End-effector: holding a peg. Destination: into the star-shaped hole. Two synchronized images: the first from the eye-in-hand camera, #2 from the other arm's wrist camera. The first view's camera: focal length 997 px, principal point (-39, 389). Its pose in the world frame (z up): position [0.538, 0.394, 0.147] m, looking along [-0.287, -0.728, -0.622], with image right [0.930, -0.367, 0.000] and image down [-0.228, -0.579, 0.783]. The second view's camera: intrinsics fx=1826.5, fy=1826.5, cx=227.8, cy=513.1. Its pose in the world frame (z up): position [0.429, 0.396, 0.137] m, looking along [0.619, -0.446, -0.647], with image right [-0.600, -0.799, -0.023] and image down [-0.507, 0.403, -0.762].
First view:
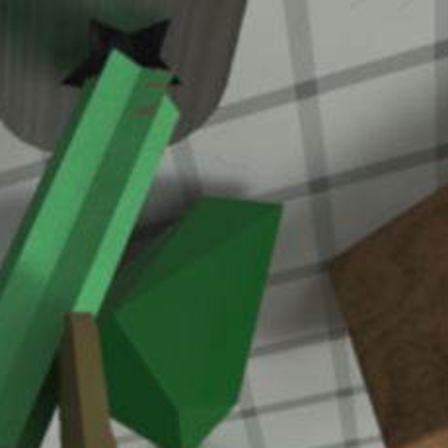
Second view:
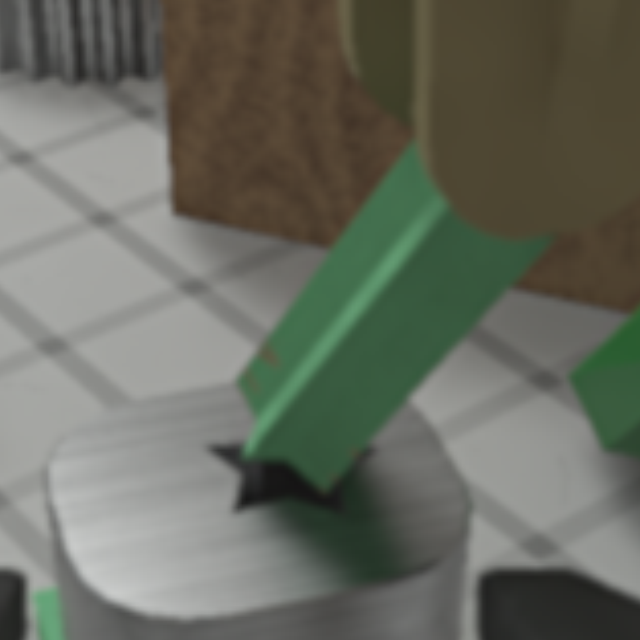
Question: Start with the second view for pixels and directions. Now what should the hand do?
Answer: Swing the peg's rear end 25 degrees to the left and 18 degrees further from the camera, pivoting on its tip. Roll it 5 degrees anticlockwise, as seen from its rear end. Shift the peg 2 mm nearer to the camera. Then slide it straight in.
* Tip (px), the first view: (137, 81)
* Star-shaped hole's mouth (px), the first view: (123, 66)
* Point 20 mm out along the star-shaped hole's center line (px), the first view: (140, 165)
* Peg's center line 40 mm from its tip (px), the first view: (21, 349)
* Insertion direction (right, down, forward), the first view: [0.00, -0.78, 0.62]
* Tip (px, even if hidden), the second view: (290, 431)
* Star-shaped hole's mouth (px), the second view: (290, 465)
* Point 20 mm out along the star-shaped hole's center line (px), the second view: (290, 278)
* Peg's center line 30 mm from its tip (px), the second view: (454, 234)
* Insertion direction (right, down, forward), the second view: [0.02, 0.76, 0.65]
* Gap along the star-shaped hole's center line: 3 mm
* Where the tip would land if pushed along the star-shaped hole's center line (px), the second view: (290, 453)
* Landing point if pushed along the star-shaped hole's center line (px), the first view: (135, 70)
